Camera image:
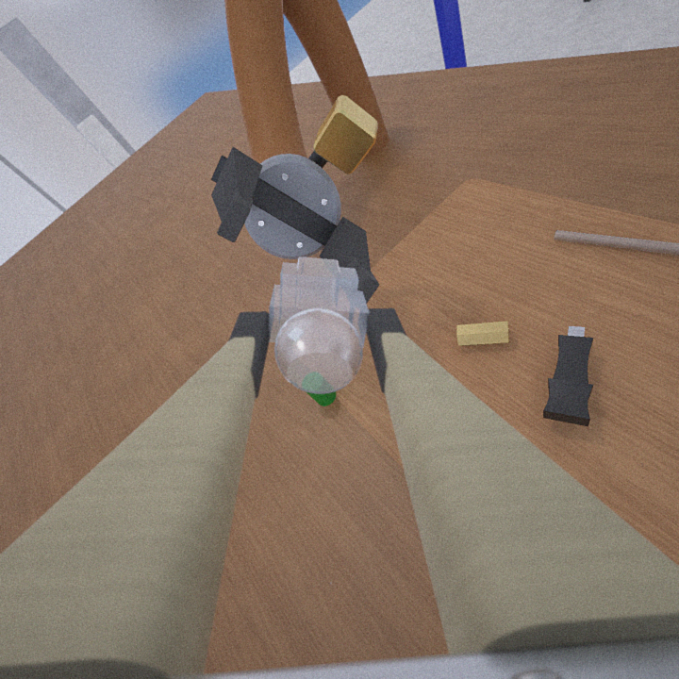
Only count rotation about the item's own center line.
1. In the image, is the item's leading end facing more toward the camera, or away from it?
away
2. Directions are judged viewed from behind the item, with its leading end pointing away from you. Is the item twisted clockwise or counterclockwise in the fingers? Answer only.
clockwise
